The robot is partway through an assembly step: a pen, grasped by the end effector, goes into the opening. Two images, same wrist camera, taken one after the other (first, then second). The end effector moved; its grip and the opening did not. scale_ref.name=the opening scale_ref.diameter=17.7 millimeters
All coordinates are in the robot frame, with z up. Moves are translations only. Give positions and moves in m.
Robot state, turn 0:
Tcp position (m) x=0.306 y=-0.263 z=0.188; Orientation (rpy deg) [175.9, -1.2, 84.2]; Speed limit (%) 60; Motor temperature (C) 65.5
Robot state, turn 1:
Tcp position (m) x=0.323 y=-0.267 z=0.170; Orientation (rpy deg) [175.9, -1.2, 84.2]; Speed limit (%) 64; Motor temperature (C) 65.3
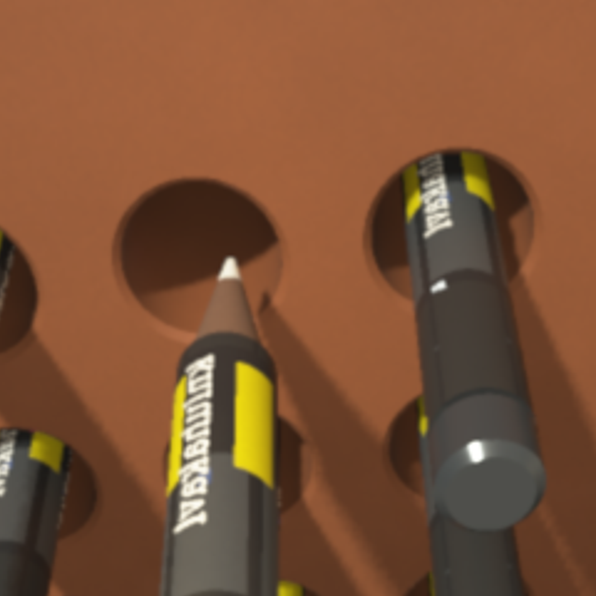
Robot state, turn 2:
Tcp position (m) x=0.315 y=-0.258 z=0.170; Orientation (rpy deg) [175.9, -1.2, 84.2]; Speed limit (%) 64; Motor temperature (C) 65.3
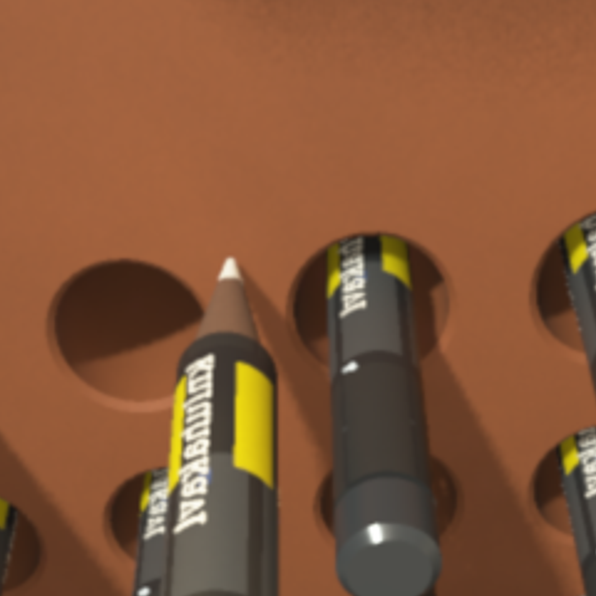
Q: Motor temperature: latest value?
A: 65.3 C
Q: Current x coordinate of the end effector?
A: 0.315 m
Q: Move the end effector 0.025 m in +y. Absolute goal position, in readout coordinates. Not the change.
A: x=0.315 y=-0.233 z=0.170
